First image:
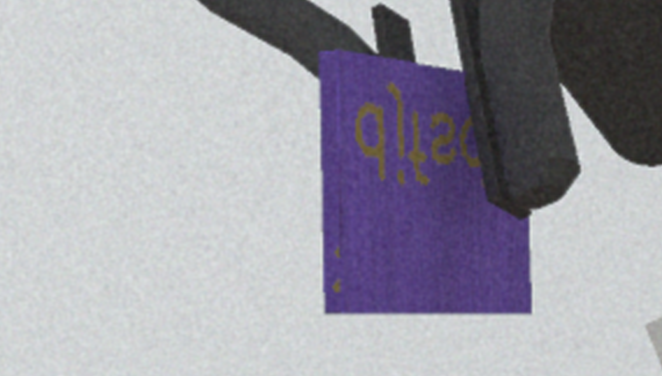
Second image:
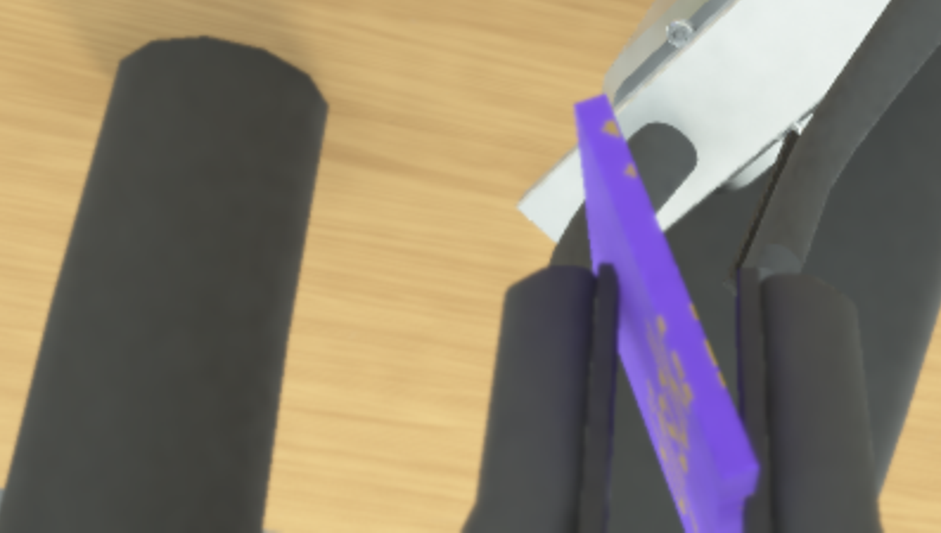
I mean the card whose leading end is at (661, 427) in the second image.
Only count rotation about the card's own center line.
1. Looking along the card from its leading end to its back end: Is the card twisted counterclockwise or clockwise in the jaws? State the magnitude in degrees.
22.1 deg clockwise

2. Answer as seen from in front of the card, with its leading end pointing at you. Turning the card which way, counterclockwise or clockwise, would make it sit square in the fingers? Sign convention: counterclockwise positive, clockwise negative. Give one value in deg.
+22.1

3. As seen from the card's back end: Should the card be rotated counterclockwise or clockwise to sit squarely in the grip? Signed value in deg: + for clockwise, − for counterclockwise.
+22.1
